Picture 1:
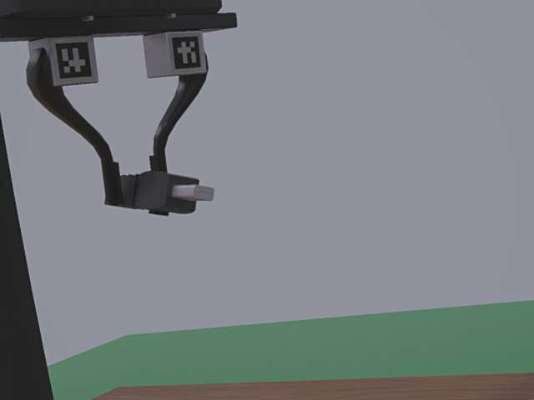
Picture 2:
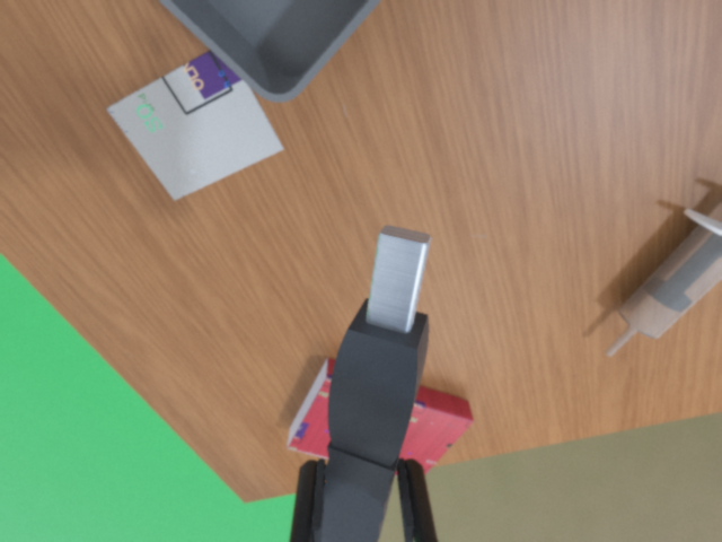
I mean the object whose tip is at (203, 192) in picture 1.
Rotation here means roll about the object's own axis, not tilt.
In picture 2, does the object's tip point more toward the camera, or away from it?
Toward
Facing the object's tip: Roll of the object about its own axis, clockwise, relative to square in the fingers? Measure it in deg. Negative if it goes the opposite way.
19
